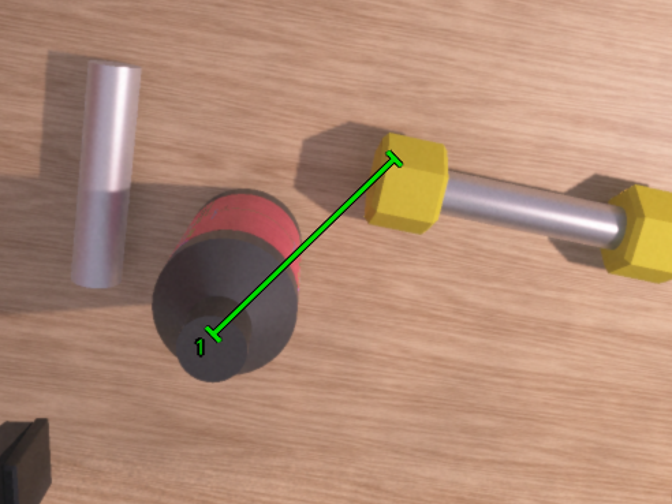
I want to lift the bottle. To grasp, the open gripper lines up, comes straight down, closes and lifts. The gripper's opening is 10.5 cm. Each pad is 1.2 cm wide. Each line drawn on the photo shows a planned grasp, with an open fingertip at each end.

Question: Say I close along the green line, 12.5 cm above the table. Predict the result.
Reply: A finger hits the bottle on the way in.
